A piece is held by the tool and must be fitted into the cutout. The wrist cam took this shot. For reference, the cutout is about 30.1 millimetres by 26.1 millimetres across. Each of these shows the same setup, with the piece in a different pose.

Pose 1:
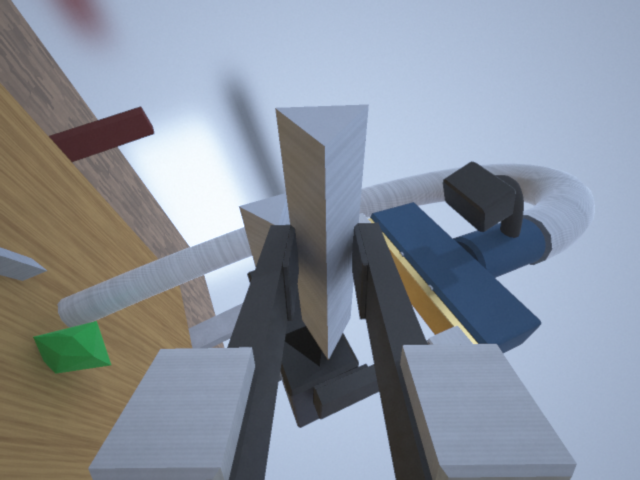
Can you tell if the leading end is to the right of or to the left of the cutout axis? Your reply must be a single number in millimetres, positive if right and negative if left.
11.3
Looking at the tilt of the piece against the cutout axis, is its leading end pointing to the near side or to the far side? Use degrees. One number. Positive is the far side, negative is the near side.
0.0
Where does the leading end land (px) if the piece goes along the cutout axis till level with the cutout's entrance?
(327, 337)
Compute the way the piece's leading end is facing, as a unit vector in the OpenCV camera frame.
[0.03, 0.70, 0.71]

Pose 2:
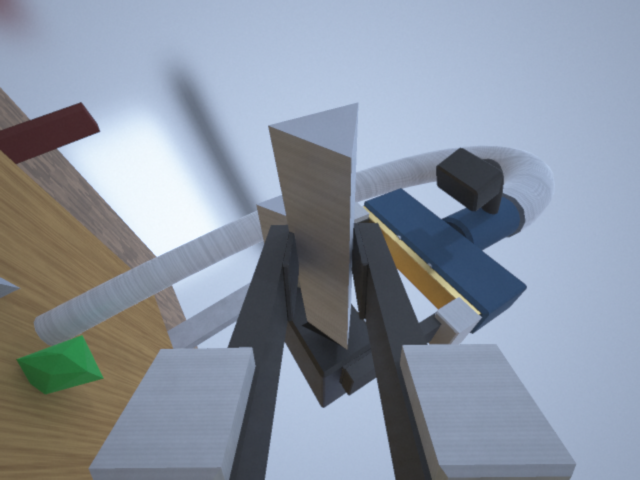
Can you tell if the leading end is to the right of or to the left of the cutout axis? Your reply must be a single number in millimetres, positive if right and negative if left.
3.5
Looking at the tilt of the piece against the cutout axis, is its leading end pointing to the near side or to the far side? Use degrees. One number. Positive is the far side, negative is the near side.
2.6
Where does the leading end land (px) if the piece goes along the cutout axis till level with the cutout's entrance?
(334, 333)
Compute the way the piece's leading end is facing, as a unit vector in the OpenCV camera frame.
[0.06, 0.65, 0.76]

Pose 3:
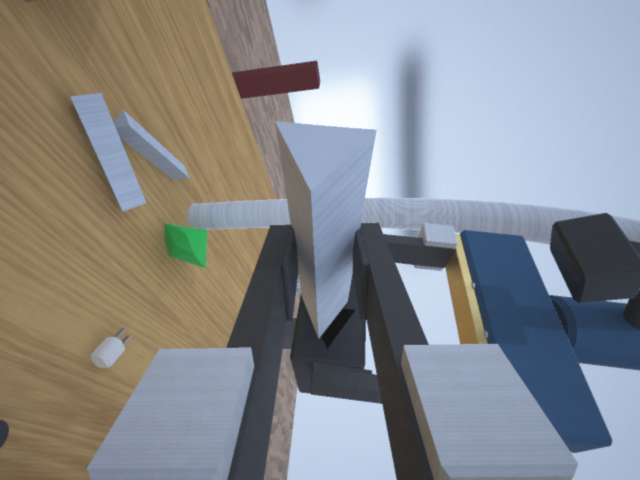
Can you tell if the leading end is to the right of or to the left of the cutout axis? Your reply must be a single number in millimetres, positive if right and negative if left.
-4.2
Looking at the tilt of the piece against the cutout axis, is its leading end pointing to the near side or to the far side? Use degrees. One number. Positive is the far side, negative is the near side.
8.2
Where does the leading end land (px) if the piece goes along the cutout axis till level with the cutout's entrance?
(322, 313)
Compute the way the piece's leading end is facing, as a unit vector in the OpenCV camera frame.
[0.01, 0.55, 0.84]

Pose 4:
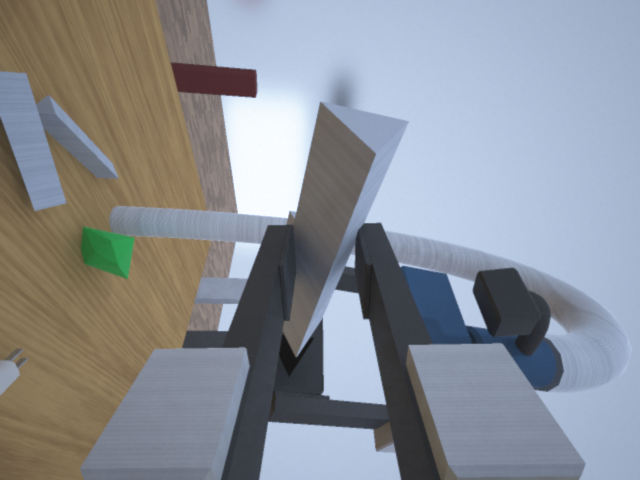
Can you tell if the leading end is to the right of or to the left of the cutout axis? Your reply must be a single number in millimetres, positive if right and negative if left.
0.0
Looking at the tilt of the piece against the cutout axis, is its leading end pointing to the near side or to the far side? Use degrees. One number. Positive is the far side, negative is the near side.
0.0
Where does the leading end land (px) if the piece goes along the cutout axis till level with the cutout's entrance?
(290, 348)
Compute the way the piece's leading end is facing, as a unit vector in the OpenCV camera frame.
[-0.22, 0.68, 0.70]

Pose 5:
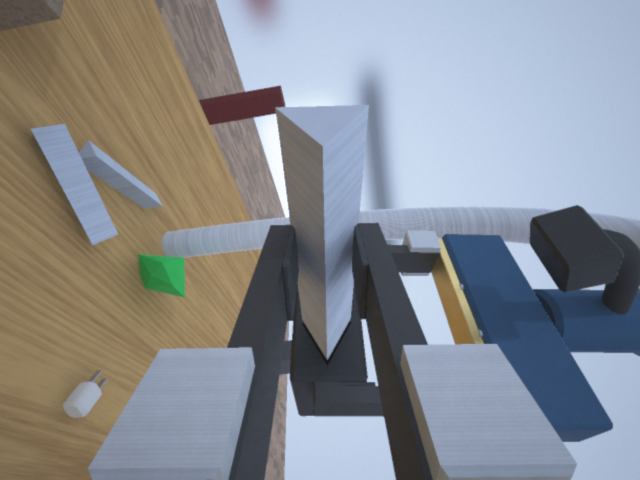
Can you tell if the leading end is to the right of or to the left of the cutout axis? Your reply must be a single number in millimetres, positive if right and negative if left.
0.0
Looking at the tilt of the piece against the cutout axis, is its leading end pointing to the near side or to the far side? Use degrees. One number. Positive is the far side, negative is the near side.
0.0
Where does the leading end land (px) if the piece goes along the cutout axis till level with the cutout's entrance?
(326, 335)
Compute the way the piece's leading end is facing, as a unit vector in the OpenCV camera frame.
[0.03, 0.70, 0.71]

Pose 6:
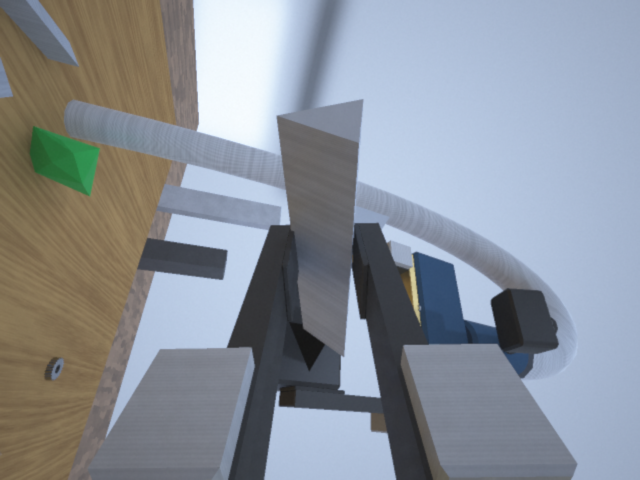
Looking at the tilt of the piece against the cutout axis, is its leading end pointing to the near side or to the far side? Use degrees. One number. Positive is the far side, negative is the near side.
17.3
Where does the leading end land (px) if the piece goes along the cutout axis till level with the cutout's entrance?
(320, 336)
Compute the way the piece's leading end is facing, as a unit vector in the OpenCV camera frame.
[0.03, 0.70, 0.71]

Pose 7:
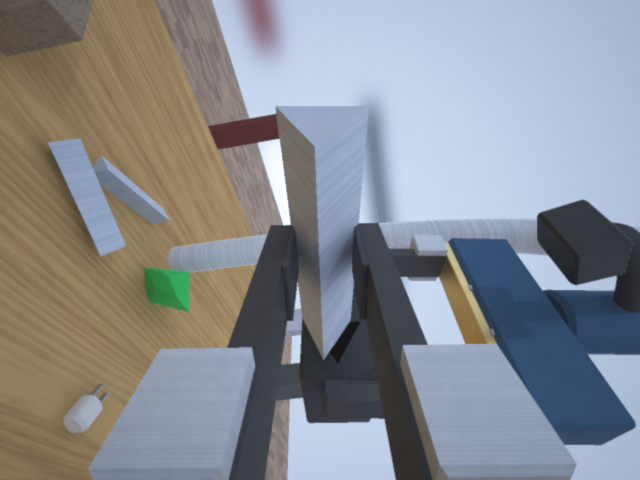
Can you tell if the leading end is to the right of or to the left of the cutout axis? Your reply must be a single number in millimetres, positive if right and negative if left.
-6.2
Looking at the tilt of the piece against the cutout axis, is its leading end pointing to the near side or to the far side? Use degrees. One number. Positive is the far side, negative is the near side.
4.3
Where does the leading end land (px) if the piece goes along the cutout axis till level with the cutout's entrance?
(325, 334)
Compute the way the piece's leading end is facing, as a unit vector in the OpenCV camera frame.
[0.03, 0.70, 0.71]

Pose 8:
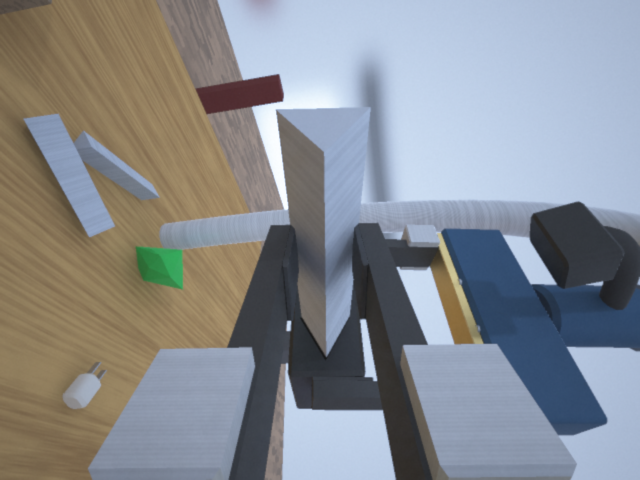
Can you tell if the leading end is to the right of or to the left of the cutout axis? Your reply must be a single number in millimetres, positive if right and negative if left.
0.5
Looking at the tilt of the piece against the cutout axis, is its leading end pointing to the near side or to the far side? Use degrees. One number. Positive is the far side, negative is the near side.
0.0
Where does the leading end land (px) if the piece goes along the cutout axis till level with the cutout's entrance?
(325, 331)
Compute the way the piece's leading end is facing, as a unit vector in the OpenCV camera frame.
[0.02, 0.68, 0.73]
